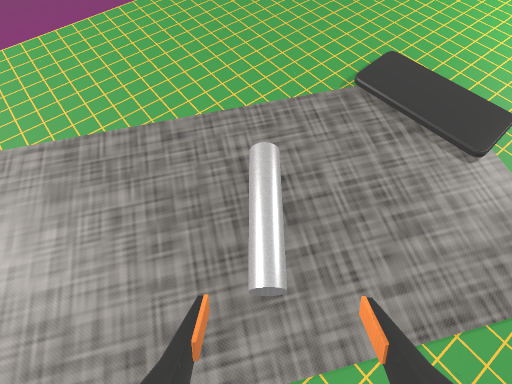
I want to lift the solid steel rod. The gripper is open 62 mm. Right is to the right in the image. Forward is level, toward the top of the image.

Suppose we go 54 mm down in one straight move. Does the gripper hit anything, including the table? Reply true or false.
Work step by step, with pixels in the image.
Path of the gripper's tip: (284, 303) to (277, 323)
Height above the table: 86 mm to 32 mm
Nothing is in the way.
Answer: false
